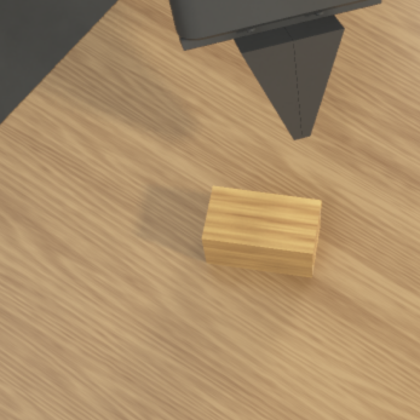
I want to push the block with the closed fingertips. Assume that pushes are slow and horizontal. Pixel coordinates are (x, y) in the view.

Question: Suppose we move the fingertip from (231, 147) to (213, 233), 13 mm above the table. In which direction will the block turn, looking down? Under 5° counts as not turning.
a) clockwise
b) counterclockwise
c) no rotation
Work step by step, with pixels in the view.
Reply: In the view, it goes mostly down.
The center of mass is at (263, 232).
The push's line passes left of the center of mass.
Pushing down, left of the center of mass, turns it counterclockwise.
Answer: b
